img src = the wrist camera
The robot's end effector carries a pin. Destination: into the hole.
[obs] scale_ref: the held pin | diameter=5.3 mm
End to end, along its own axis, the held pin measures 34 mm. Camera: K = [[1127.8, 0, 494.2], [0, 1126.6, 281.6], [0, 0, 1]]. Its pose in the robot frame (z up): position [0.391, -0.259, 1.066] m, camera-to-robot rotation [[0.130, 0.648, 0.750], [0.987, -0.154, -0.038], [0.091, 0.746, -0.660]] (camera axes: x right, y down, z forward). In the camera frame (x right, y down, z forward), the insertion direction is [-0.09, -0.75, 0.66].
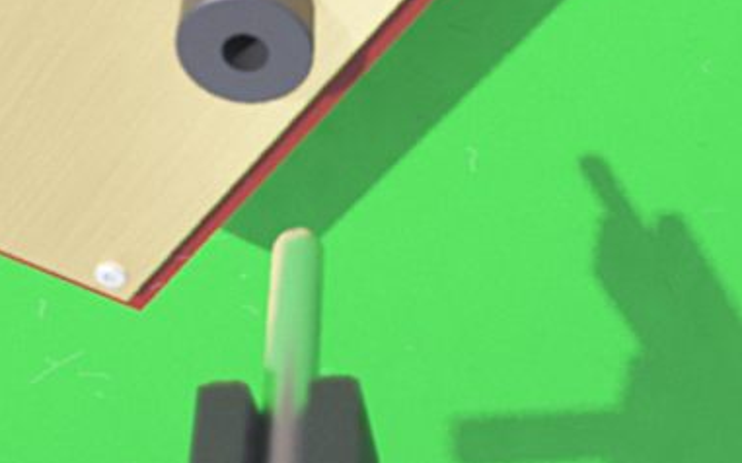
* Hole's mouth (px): (245,53)
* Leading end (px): (300,233)
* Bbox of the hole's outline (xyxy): [220, 33, 269, 72]
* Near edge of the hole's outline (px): (245,33)
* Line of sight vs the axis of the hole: 37 degrees
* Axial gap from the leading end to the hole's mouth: 31.4 mm
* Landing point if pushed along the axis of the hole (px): (306,51)
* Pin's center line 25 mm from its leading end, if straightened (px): (294,432)
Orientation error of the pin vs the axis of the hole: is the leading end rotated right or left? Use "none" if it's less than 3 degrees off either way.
none
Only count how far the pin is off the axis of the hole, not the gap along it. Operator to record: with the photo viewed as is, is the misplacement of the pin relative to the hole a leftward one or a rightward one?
Rightward
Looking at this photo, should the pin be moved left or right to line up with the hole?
It should be moved left.
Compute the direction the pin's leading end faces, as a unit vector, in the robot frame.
[-0.13, 0.06, -0.99]
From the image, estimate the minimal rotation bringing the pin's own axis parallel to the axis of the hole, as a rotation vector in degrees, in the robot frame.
[-4, -8, 0]
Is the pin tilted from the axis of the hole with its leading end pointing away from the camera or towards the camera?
Towards
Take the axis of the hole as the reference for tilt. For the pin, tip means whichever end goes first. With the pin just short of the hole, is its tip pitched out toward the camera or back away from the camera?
Out toward the camera
